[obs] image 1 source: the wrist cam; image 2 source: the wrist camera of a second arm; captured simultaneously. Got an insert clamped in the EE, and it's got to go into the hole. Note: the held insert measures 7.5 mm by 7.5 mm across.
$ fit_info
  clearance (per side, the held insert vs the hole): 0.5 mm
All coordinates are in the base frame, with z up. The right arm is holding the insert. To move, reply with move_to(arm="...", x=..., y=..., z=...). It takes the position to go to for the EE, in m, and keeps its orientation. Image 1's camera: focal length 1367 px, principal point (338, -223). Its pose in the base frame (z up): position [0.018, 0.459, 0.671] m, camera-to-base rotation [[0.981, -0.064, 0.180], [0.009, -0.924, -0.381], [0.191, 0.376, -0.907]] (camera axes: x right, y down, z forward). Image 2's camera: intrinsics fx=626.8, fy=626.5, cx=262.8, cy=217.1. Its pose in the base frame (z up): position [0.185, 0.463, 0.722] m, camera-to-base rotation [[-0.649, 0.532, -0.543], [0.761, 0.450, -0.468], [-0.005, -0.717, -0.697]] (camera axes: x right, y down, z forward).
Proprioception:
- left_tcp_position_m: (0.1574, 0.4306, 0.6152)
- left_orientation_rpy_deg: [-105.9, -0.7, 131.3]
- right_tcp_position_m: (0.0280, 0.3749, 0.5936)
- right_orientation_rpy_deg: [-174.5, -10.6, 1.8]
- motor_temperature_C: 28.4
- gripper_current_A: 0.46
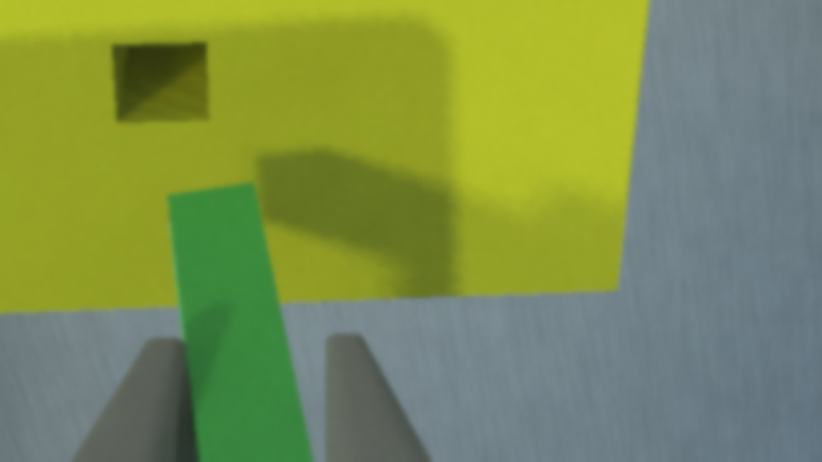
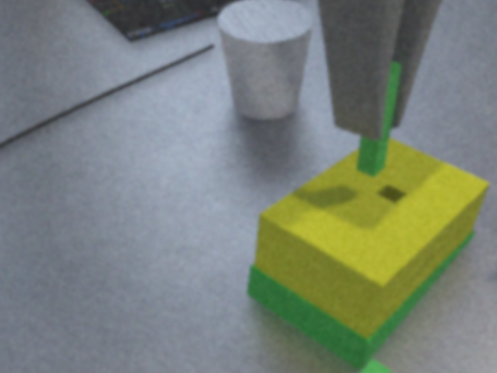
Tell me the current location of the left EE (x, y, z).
(0.1574, 0.4306, 0.6152)

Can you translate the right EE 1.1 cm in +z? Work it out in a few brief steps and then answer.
Now at (0.0280, 0.3749, 0.5936)
Move by (0.0000, 0.0000, 0.0110)
x: 0.0280 + 0.0000 = 0.0280
y: 0.3749 + 0.0000 = 0.3749
z: 0.5936 + 0.0110 = 0.6046
So: move_to(arm="right", x=0.0280, y=0.3749, z=0.6046)
